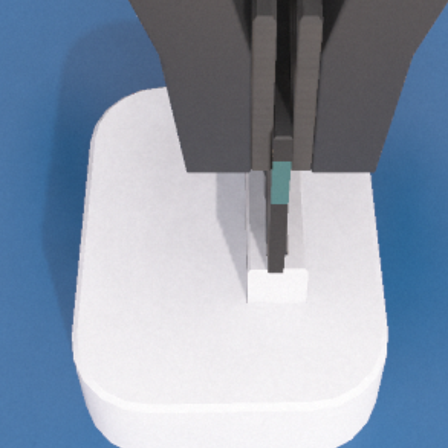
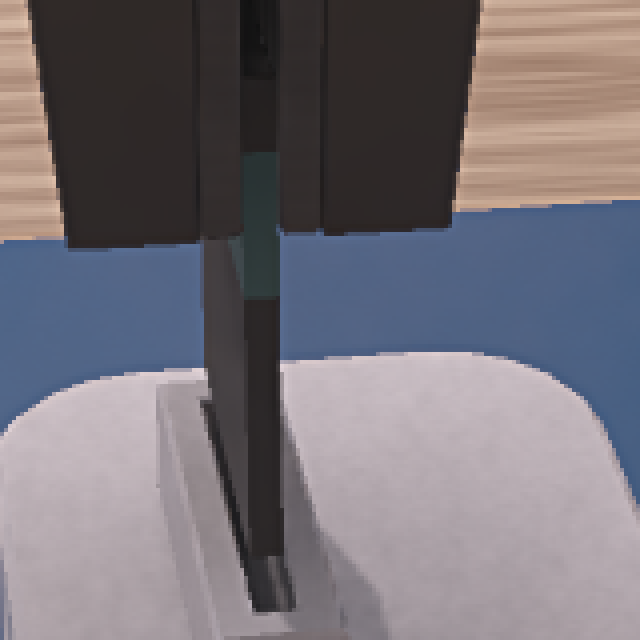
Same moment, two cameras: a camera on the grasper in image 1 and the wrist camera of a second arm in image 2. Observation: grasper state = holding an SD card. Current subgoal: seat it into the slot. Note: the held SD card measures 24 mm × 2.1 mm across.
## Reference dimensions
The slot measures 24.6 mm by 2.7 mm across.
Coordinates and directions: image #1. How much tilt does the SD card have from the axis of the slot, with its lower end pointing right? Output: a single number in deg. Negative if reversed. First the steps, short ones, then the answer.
Lower end at [274, 197]
30 mm back along its center line: [280, 64]
If it were straight, that would be at [279, 55]
The difference has a component of 1.4 px right
At about 8.44 px/mm, that's 1.4 / 8.44 = 0.2 mm
Its back end leans asin(0.2 / 30) = 0° that way
=> 0
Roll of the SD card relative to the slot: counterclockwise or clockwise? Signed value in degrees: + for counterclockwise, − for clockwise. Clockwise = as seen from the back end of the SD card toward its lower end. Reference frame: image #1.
-1
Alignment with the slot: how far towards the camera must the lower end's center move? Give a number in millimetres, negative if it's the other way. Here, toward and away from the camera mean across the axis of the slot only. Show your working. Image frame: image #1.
Image #1: lower end at [274, 197], slot at [274, 180]
Image #2: lower end at [242, 460], slot at [247, 499]
Let g be the gap along the axis, d the offset away from image #1's camera, and s the offset to the right in image #1
s ≈ 0.1 mm
In image #1 it looks -2.4 mm out along the axis: 0.57 g + 0.82 d = -2.4
In image #2 it looks 2.5 mm out along the axis: 0.83 g - 0.56 d - 0.04 s = 2.5
Solving: g = 0.7 mm, d = -3.4 mm
=> -3.4
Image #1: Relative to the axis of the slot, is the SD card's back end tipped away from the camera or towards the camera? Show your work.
If it were straight, the SD card would be seen about 34° from end-on
It's seen about 32° from end-on
Its back end leans 34 - 32 = 2° towards the camera, so its lower end points away from the camera
=> Towards
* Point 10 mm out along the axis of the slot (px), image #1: [275, 137]
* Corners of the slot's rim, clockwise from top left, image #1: [262, 113], [280, 113], [287, 254], [267, 254]
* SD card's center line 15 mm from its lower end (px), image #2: [237, 251]
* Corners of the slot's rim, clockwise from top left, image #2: [201, 399], [241, 396], [298, 608], [254, 612]
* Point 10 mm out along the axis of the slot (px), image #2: [246, 365]
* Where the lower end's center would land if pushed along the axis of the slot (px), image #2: [242, 469]
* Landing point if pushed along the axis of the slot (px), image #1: [274, 200]
